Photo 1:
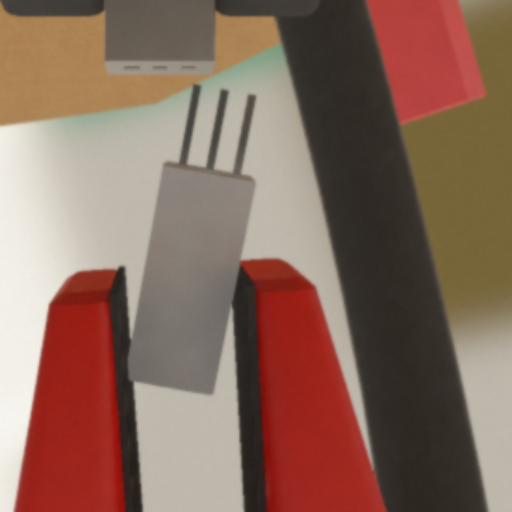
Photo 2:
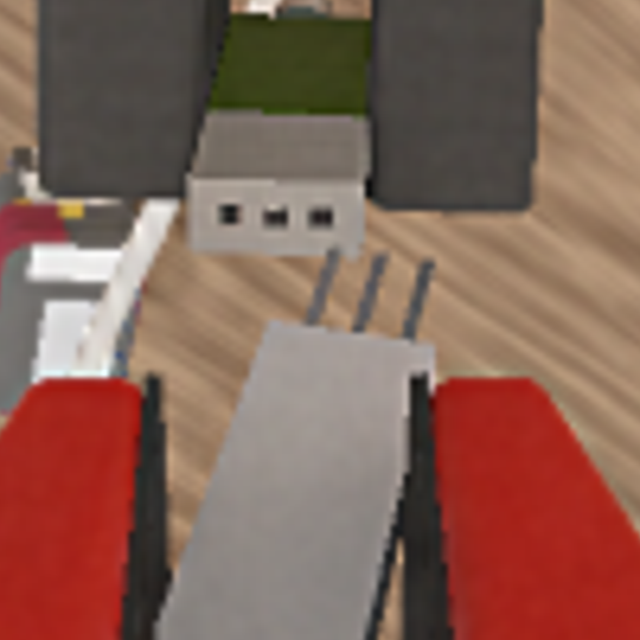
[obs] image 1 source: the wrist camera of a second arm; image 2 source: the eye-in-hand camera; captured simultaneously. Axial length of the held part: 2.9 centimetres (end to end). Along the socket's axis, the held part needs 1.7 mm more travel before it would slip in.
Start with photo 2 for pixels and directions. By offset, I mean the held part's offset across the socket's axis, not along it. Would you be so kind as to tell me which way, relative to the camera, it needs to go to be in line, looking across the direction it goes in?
Toward the camera
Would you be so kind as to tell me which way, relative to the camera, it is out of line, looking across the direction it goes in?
Away from the camera
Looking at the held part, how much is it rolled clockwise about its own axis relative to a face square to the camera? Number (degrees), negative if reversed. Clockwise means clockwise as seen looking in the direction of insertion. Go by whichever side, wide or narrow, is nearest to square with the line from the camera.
-13
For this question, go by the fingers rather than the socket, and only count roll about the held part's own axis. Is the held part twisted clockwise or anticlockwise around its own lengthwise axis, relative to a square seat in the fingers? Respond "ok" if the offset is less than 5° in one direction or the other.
ok
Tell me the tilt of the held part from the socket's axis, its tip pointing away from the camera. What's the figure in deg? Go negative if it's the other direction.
-12
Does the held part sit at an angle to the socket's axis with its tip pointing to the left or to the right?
Right
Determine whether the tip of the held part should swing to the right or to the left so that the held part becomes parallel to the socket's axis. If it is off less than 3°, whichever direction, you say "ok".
Left
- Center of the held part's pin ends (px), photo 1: (224, 89)
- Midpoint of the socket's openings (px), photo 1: (160, 67)
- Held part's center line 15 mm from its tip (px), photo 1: (194, 248)
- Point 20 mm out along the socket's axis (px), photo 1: (160, 291)
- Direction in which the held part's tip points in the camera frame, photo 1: [0.18, -0.97, -0.17]
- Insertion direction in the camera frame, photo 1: [0.00, -1.00, 0.03]
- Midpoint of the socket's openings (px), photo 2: (275, 218)
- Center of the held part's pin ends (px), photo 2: (382, 258)
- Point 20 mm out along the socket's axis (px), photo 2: (243, 436)
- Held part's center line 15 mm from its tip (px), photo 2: (319, 466)
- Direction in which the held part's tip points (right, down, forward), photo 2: [0.24, -0.51, 0.82]
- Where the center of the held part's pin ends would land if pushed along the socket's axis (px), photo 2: (382, 242)
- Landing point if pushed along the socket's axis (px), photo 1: (224, 71)
